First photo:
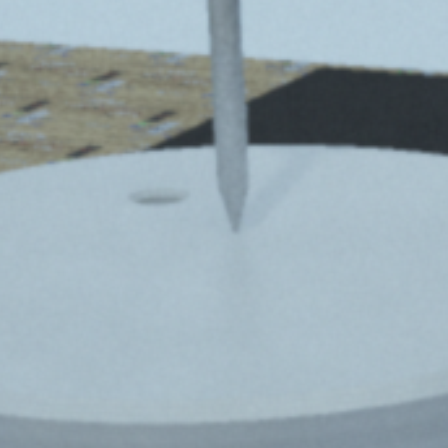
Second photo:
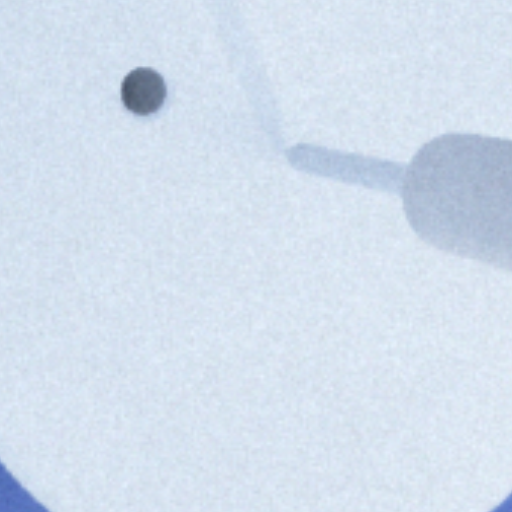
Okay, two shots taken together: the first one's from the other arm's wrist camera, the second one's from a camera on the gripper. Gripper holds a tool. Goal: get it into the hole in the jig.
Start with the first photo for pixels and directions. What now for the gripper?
Shift the tool 8.3 mm to the left and 16.8 mm away from the viewer. Then guide it straight in.
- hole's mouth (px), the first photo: (158, 196)
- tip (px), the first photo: (235, 232)
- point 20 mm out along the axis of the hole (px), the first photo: (147, 19)
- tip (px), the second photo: (284, 153)
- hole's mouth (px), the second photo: (145, 91)
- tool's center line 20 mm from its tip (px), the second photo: (358, 169)
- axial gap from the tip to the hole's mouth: 0.2 mm
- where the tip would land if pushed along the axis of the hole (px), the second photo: (284, 153)
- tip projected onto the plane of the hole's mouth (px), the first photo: (235, 233)
